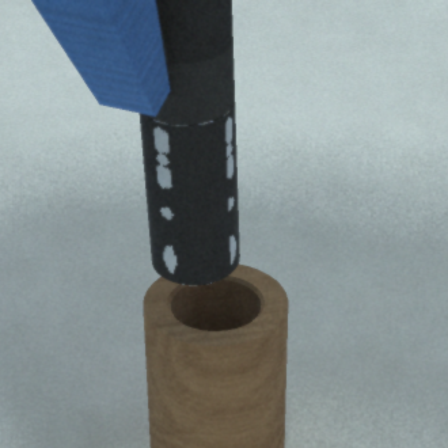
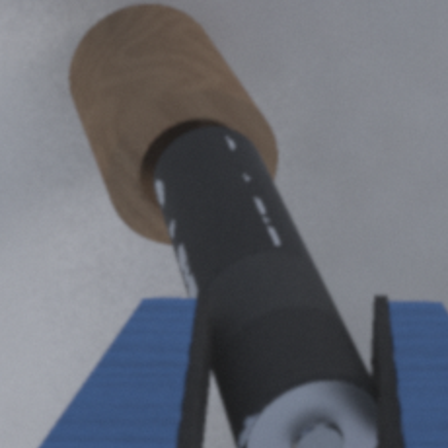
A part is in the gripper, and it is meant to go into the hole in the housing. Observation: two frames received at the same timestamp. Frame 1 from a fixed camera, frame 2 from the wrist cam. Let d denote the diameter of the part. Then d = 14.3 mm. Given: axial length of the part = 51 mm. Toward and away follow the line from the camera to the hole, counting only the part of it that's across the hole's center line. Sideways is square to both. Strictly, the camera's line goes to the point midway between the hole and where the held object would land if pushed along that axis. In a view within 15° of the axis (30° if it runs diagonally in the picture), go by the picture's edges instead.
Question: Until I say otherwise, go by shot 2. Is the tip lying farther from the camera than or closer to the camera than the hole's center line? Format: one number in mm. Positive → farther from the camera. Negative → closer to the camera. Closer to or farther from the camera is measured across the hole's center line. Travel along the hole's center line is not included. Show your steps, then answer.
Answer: Shot 2: tip at (208, 174), hole at (194, 170)
Shot 1: tip at (196, 260), hole at (215, 302)
Let g be the gap along the axis, d the offset away from shot 2's camera, and s the offset to the right in shot 2
s ≈ 1.3 mm
In shot 2 it looks 1.3 mm out along the axis: 0.53 g + 0.85 d - 0.01 s = 1.3
In shot 1 it looks 6.8 mm out along the axis: 0.82 g - 0.01 d + 0.58 s = 6.8
Solving: g = 7.3 mm, d = -3.0 mm
Answer: -3.0
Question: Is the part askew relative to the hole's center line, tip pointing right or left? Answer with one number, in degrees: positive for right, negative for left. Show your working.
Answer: Tip at (208, 174)
50 mm back along its center line: (315, 438)
If it were straight, that would be at (348, 431)
The difference has a component of 32.0 px left
At about 10.92 px/mm, that's 32.0 / 10.92 = 2.9 mm
Its rear end leans asin(2.9 / 50) = 3° that way, so its tip points right
Answer: 3
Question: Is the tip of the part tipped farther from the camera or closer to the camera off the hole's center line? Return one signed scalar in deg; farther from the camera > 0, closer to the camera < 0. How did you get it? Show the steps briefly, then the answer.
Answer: If it were straight, the part would be seen about 33° from end-on
It's seen about 31° from end-on
Its rear end leans 33 - 31 = 2° closer to the camera, so its tip points farther from the camera
Answer: 2
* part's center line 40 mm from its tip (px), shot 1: (183, 36)
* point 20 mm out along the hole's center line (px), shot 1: (214, 197)
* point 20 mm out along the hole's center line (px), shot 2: (235, 248)
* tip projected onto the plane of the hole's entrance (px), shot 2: (194, 148)
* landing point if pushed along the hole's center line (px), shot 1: (196, 297)
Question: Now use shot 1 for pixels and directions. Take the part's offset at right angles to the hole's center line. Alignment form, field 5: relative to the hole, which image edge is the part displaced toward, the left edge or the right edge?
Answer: Left edge
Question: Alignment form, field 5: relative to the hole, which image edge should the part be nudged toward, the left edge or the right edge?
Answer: Right edge
